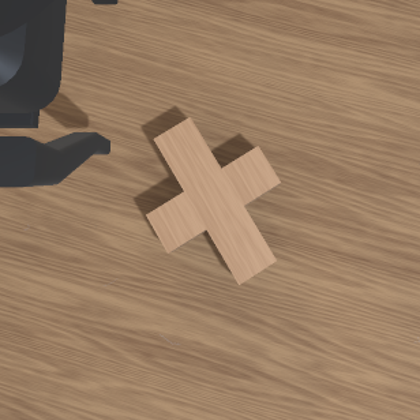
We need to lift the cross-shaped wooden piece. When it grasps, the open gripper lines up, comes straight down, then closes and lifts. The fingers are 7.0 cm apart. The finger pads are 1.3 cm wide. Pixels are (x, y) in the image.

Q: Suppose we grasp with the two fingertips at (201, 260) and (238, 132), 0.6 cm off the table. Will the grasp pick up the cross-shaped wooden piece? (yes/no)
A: yes
